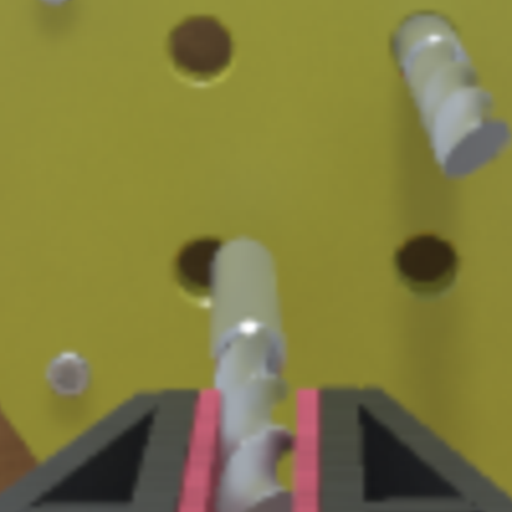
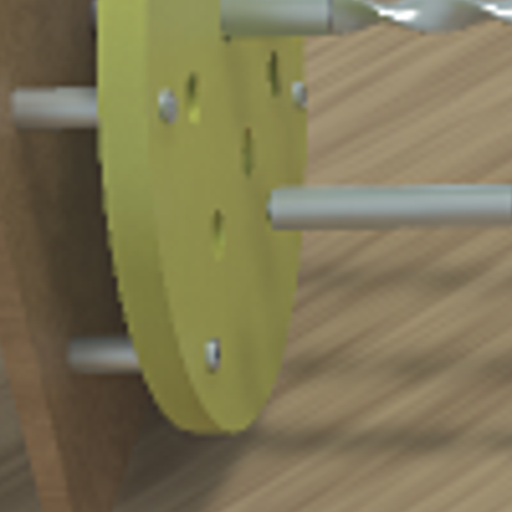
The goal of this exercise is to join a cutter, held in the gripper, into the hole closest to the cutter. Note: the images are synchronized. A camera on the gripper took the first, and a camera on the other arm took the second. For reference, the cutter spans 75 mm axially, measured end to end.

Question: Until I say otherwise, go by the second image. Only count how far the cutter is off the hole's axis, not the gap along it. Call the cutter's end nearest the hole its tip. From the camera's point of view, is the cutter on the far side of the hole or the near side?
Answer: The far side

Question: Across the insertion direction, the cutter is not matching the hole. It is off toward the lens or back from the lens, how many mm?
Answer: Back from the lens, 2.1 mm.

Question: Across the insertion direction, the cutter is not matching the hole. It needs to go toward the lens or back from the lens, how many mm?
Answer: Toward the lens, 2.1 mm.

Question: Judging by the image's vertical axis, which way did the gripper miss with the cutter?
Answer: Up
